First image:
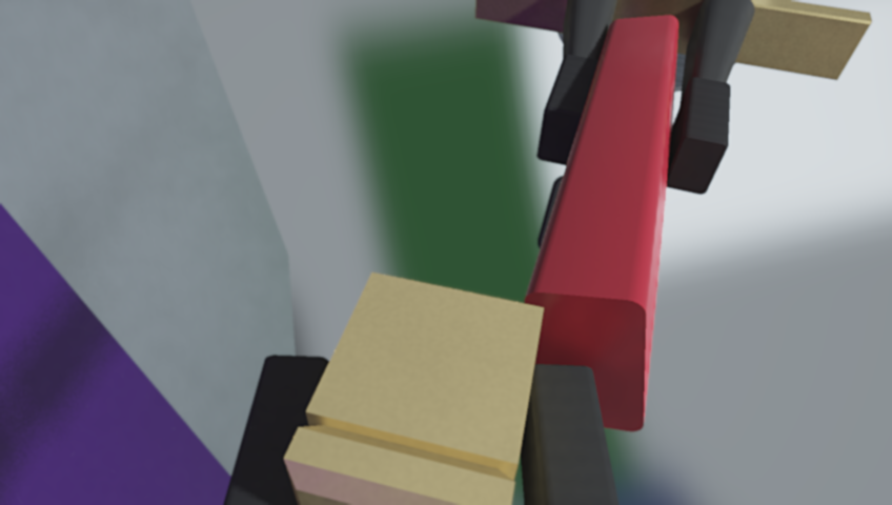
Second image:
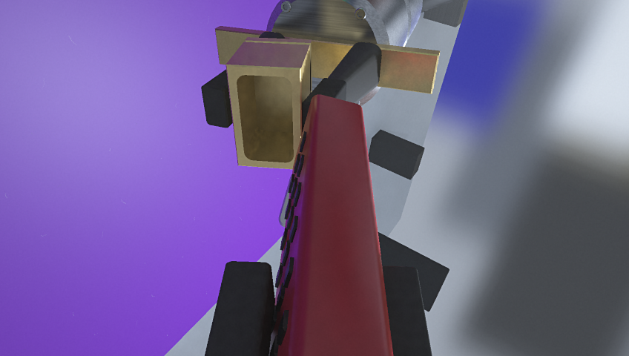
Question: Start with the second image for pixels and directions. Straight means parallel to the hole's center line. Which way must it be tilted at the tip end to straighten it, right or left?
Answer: right
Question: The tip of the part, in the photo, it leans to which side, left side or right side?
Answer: left
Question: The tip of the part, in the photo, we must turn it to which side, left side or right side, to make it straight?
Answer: right
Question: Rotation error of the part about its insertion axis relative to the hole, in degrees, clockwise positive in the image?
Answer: +14
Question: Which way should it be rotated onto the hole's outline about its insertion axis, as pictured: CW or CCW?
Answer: CCW
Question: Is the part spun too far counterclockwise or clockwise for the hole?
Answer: Clockwise
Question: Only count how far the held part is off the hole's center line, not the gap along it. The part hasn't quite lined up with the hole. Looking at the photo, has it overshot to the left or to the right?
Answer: It has overshot to the right.
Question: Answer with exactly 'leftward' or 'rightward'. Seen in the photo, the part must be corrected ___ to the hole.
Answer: leftward
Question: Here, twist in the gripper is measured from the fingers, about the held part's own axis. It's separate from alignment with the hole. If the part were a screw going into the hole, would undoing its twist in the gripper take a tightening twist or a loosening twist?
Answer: It would take a loosening twist of 14 degrees.
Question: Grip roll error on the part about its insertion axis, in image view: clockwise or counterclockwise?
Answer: clockwise
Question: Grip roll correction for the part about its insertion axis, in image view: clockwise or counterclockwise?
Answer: counterclockwise
